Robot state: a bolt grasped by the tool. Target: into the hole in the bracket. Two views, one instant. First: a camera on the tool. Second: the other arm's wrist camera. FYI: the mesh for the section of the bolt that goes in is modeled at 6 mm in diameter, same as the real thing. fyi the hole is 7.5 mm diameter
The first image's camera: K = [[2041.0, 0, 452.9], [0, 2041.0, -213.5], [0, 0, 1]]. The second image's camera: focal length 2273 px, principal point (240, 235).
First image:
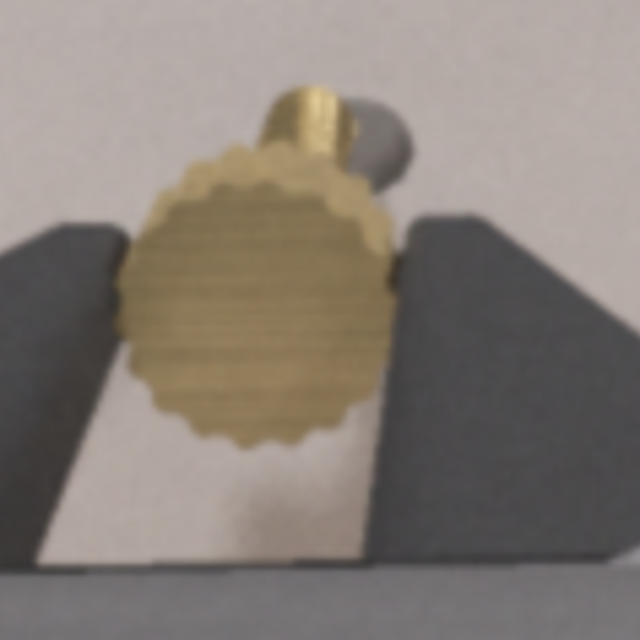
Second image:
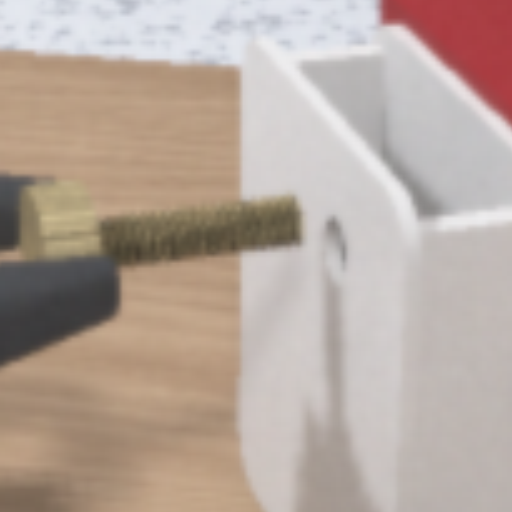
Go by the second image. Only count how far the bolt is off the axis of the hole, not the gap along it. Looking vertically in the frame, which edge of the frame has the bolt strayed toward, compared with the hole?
The top edge

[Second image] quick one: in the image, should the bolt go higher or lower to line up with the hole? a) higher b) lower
b
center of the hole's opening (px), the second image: (335, 251)
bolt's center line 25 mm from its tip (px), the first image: (265, 283)
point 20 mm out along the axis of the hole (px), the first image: (333, 271)

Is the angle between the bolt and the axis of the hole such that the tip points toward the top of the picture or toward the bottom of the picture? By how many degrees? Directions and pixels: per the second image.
0.0 degrees

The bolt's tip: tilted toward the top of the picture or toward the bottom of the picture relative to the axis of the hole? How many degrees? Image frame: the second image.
0.0 degrees

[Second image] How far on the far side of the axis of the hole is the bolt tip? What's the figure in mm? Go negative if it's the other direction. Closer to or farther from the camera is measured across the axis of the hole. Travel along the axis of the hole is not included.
1.0

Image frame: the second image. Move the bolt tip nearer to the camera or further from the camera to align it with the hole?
nearer
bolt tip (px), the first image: (310, 127)
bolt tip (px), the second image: (296, 219)
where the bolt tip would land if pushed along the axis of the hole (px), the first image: (315, 109)
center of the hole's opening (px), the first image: (357, 152)
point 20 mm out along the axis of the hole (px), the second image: (157, 274)
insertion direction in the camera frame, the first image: [0.02, -0.16, 0.99]
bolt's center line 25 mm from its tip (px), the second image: (71, 248)
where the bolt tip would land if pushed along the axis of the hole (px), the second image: (328, 215)

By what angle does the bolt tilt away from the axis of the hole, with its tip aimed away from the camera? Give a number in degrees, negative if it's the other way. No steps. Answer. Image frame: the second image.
0.0

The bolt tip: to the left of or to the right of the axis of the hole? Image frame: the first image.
left

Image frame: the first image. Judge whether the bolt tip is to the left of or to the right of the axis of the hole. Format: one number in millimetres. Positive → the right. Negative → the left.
-3.4
